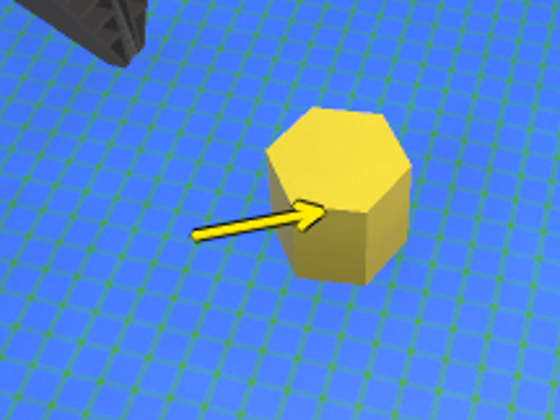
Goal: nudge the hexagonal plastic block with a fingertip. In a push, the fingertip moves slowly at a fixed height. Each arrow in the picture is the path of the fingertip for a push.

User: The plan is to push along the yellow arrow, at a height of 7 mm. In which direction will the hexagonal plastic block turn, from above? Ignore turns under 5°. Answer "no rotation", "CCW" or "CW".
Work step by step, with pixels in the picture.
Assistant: The push goes from (195, 235) to (319, 211).
In the picture, it goes mostly right.
The center of mass is at (338, 196). Projected to the push's height, it's at (339, 220).
The push's line passes above the center of mass.
Pushing right, above the center of mass, turns it clockwise.
Answer: CW
